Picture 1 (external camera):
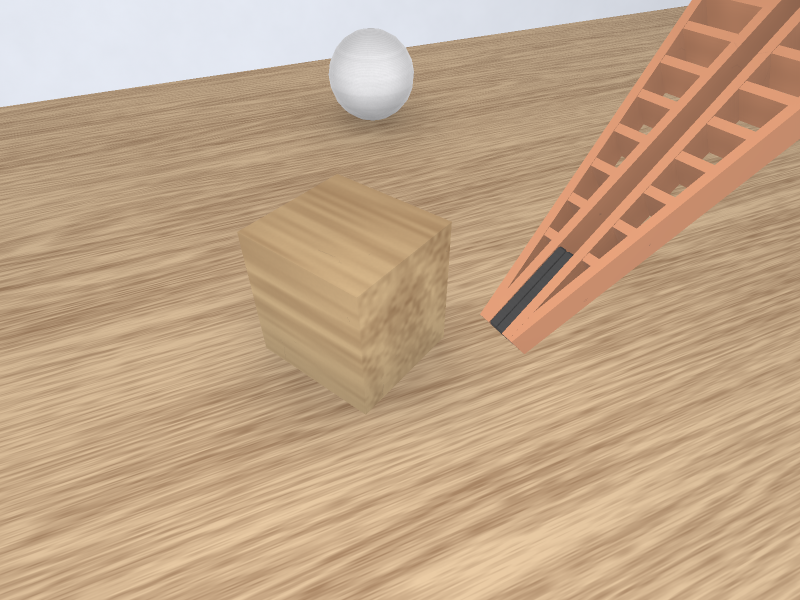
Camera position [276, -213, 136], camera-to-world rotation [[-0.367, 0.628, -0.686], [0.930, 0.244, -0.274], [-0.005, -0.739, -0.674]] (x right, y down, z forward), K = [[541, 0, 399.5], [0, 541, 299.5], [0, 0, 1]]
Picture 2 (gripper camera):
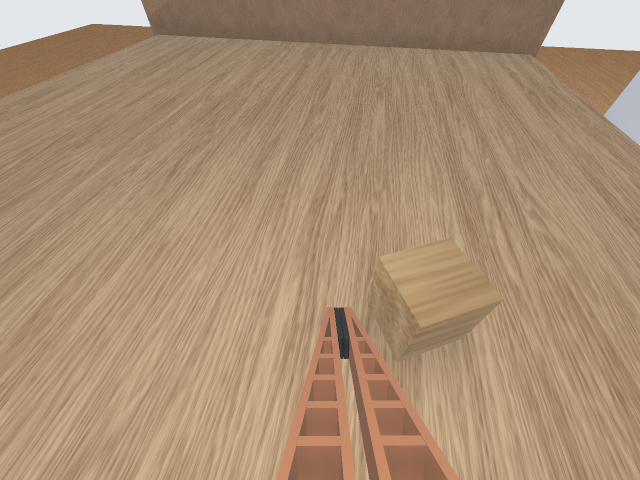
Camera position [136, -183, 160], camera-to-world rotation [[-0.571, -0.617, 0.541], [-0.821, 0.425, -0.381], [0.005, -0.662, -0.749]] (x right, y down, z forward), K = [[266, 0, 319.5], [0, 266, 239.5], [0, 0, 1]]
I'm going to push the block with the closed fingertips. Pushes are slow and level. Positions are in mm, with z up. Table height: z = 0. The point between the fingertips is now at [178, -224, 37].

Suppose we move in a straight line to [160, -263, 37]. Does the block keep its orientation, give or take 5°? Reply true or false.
false

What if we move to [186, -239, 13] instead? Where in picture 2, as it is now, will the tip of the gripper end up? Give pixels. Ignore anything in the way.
[347, 311]

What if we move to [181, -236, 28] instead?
[352, 308]

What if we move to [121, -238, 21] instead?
[440, 416]

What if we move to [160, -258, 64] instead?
[430, 278]

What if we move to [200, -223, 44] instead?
[311, 278]

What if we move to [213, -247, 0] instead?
[330, 284]

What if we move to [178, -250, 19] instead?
[371, 307]
